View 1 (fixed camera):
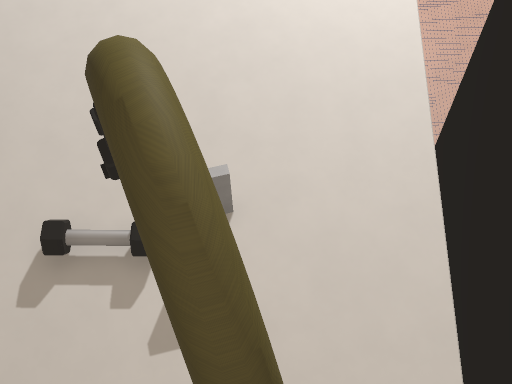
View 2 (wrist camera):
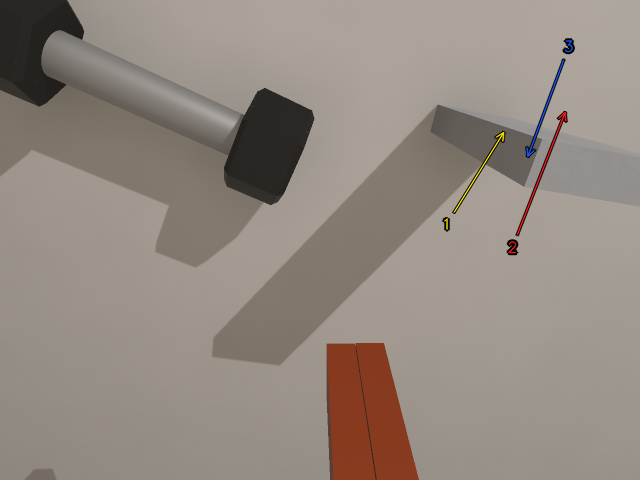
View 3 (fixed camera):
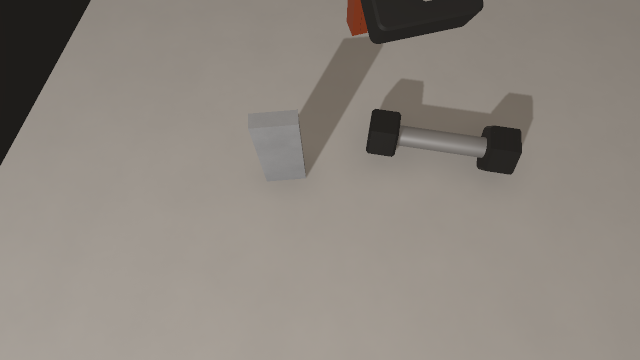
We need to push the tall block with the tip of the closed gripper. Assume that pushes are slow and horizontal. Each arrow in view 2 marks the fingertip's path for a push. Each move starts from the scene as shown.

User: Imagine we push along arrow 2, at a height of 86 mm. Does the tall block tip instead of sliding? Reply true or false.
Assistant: true

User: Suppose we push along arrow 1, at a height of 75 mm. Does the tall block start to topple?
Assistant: Yes.
